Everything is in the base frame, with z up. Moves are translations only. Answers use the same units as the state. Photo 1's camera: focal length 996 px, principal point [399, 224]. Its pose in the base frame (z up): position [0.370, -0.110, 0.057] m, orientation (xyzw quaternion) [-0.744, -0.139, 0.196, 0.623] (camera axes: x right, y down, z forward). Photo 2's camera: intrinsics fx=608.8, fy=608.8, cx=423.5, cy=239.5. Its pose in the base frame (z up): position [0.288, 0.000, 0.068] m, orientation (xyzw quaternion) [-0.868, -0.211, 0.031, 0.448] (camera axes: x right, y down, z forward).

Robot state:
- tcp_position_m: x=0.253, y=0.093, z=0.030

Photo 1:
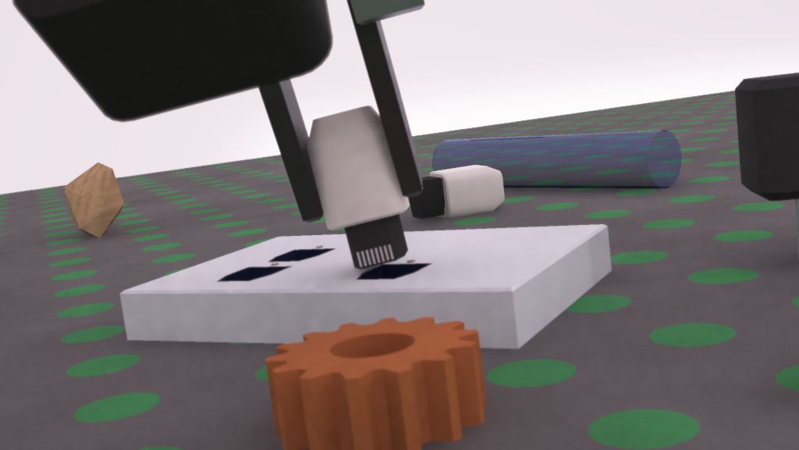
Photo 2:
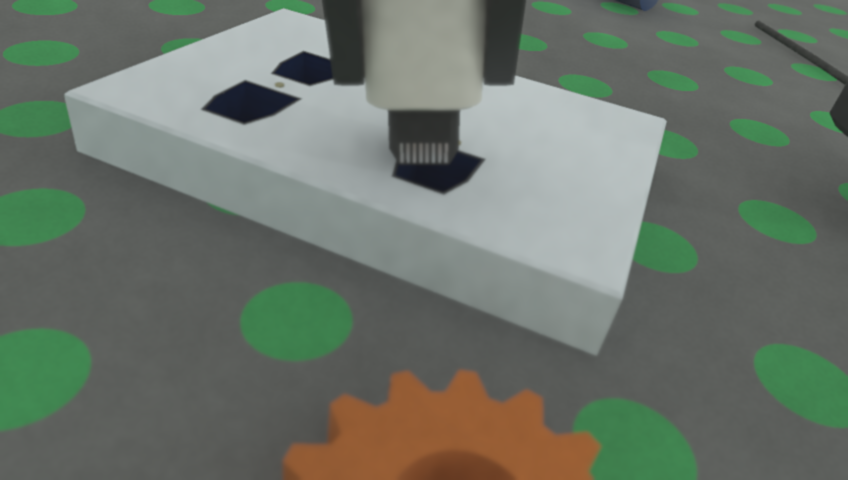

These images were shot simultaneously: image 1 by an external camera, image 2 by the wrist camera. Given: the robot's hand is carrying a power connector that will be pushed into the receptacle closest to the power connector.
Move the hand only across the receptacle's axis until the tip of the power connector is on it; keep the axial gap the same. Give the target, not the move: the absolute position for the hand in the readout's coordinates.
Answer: x=0.256, y=0.092, z=0.030
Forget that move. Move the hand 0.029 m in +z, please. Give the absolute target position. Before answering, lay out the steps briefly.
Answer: Now at x=0.253, y=0.093, z=0.030
Move by x=0.000, y=0.000, z=0.029
x: 0.253 + 0.000 = 0.253
y: 0.093 + 0.000 = 0.093
z: 0.030 + 0.029 = 0.059
=> x=0.253, y=0.093, z=0.059
